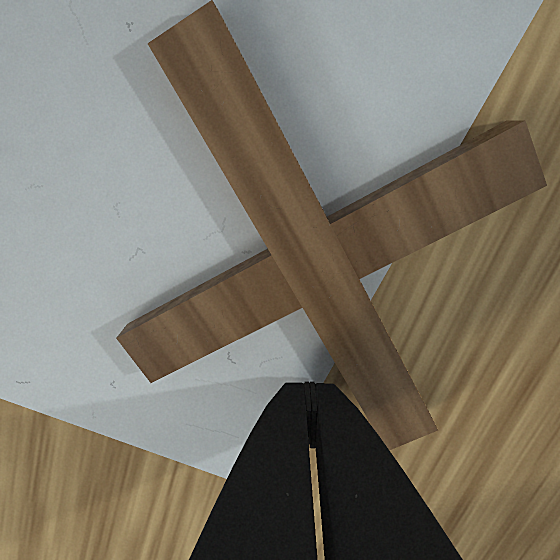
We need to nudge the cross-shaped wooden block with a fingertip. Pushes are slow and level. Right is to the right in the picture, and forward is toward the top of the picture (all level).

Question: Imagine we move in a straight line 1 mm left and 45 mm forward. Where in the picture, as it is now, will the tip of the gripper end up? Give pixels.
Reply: (307, 279)

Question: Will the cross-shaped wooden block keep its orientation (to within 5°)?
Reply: Yes.
